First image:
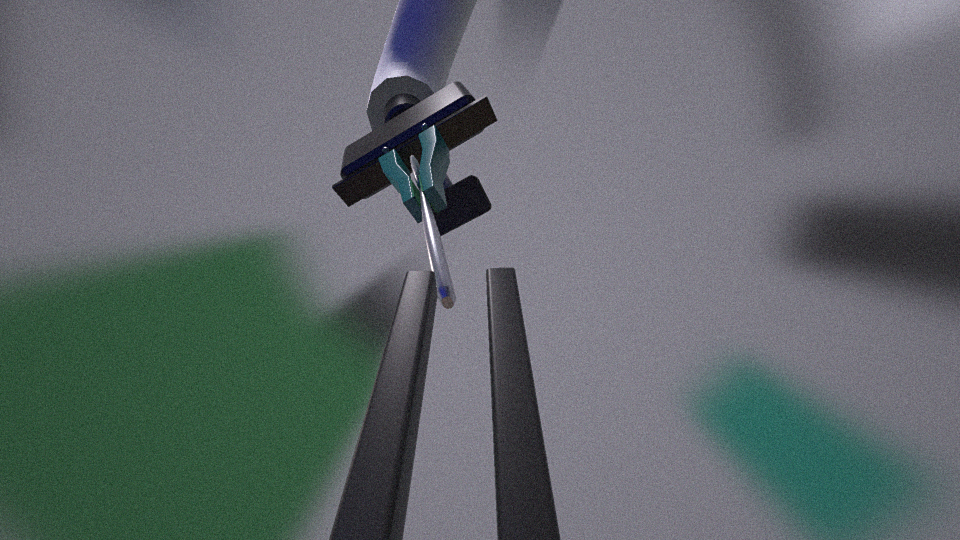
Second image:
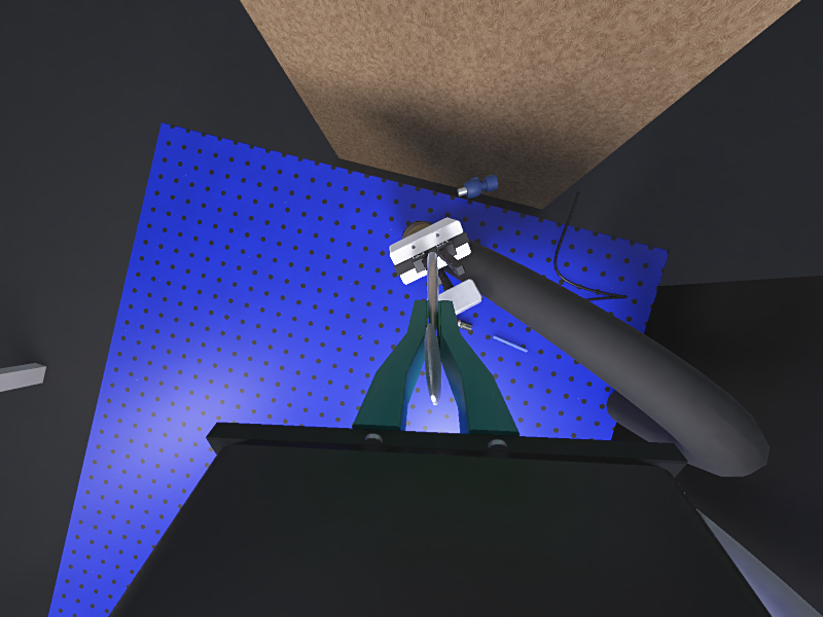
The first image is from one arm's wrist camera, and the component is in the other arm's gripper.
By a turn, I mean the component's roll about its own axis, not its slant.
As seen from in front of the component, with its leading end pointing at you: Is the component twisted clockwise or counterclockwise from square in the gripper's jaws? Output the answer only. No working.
Clockwise
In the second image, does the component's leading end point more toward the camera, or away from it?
Away
